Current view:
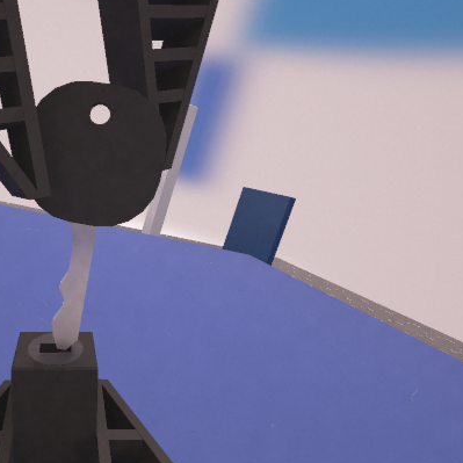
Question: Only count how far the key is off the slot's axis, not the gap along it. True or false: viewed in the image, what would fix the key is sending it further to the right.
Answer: False
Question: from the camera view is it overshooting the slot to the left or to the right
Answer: to the right
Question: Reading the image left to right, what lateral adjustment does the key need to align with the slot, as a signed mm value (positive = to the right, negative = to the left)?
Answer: -1 mm
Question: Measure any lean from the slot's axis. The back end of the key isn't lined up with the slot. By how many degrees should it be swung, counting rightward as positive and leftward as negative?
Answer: -8°
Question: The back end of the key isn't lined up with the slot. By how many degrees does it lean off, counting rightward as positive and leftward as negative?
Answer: +8°
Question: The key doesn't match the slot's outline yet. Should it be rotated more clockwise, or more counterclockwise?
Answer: It should be rotated more counterclockwise.
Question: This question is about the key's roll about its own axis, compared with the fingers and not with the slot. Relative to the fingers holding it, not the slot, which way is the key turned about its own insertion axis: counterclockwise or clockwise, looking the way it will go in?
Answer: Clockwise
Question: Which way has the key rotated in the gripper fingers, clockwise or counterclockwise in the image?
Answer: Clockwise
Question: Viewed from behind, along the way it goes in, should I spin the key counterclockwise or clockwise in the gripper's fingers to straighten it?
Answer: counterclockwise
